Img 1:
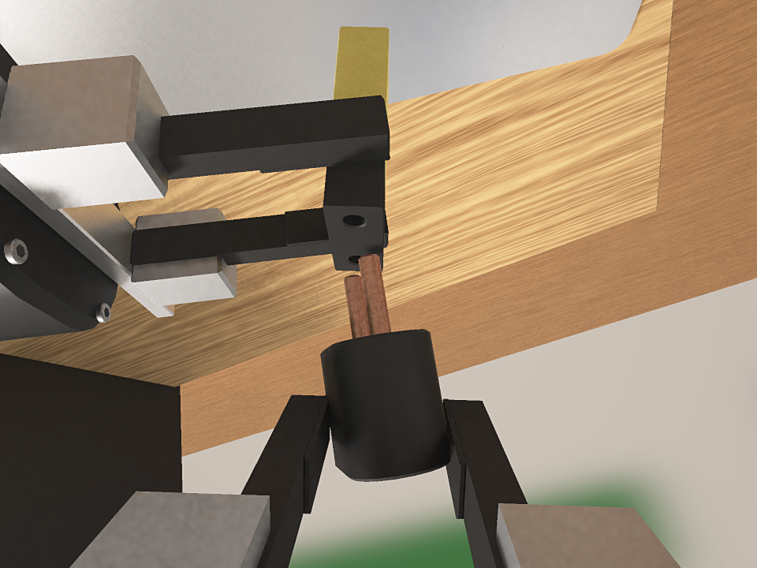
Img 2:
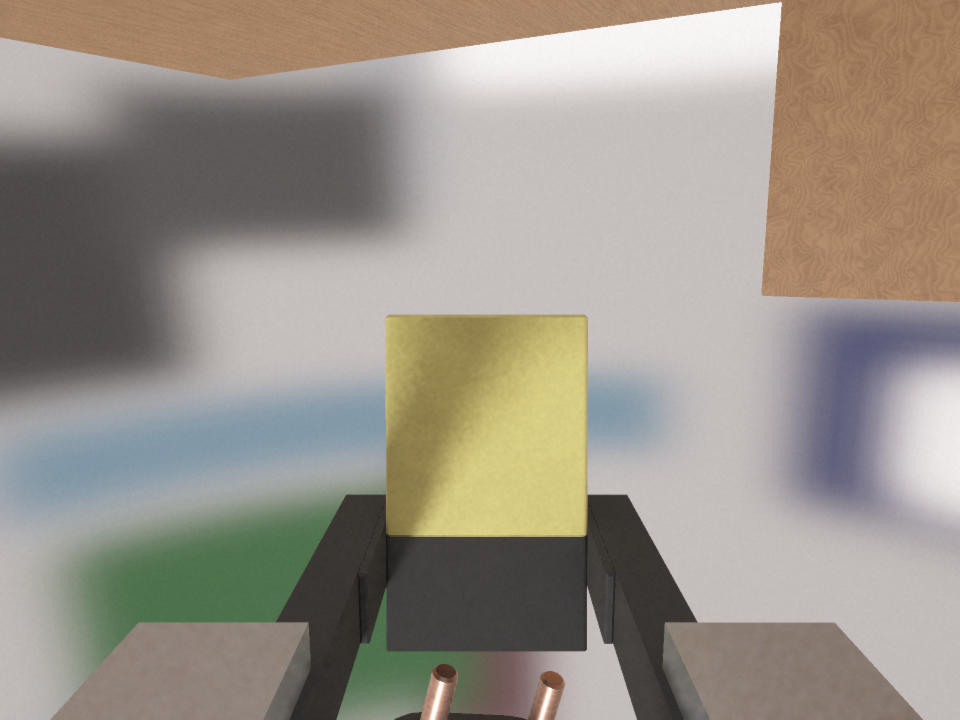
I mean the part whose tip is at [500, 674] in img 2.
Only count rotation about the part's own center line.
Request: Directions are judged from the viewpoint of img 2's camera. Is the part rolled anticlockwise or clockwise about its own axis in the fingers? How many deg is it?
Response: anticlockwise, 14°
